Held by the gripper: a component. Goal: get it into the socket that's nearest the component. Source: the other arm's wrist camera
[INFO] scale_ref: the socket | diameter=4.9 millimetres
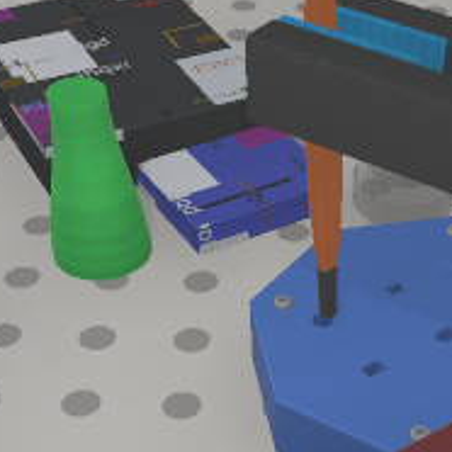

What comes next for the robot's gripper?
Tilt the component's upper end 3 degrees further from the camera, pivoting on its bottom. Move the component 1.2 mm to the left and 2.2 mm further from the camera. Then slide it straight in.
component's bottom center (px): (328, 312)
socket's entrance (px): (322, 320)
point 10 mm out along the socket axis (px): (323, 284)
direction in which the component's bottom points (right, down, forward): [0.00, 0.64, 0.77]
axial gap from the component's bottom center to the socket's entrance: 3.8 mm
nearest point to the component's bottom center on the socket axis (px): (322, 306)
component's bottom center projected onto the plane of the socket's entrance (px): (328, 326)
